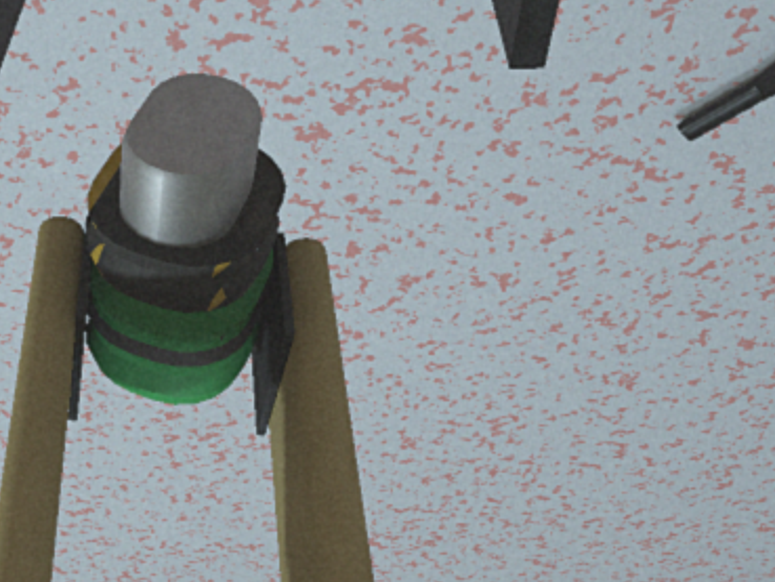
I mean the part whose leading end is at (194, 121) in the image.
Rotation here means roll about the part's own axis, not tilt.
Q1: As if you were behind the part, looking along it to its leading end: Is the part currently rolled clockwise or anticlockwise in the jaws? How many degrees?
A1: 20° anticlockwise
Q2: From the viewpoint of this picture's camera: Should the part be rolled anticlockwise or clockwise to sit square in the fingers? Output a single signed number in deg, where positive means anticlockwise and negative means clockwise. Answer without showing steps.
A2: 20
